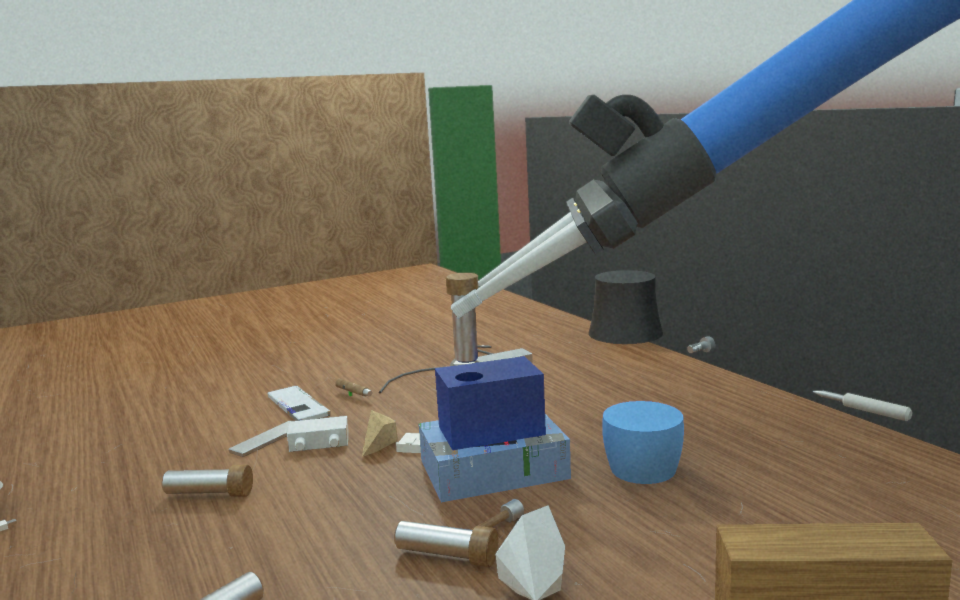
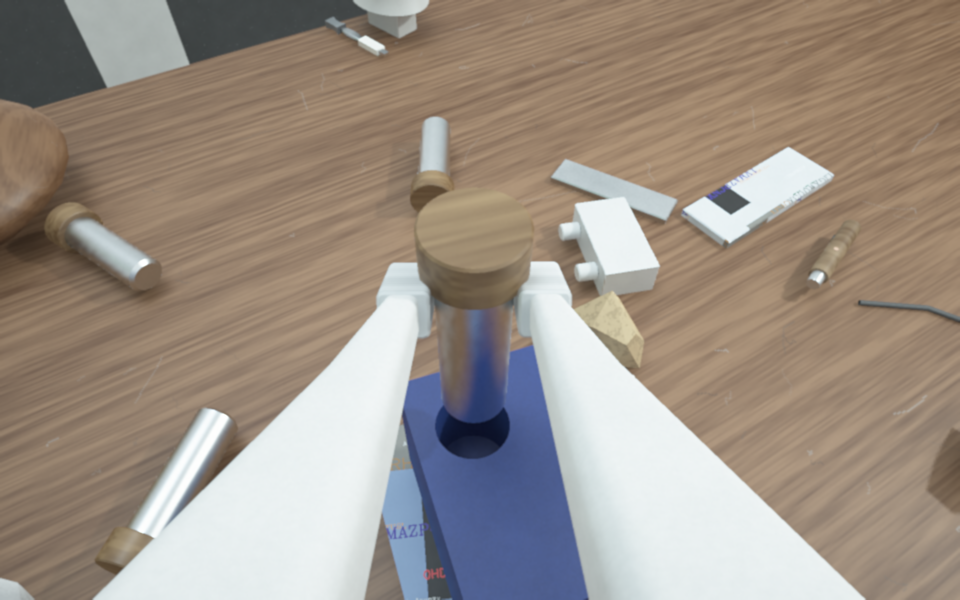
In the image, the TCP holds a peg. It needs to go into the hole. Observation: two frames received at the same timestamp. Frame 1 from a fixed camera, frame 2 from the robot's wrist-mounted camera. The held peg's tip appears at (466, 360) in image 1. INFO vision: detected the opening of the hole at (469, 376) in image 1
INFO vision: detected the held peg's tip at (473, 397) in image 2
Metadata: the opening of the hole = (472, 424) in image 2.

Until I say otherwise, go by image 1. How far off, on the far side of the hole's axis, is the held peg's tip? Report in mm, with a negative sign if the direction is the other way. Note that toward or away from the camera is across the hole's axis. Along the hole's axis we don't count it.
0.5
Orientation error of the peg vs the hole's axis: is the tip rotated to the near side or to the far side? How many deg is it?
0°
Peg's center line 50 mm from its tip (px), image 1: (462, 289)
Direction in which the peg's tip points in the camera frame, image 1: [0.05, 0.97, 0.24]
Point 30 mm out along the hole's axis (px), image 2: (471, 359)
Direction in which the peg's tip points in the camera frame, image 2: [-0.01, 0.63, 0.78]
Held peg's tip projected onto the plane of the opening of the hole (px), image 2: (474, 420)
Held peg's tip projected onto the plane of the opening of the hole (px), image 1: (467, 376)
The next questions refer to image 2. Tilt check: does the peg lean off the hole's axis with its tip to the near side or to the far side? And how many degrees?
0°
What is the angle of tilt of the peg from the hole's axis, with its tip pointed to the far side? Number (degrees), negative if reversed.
0
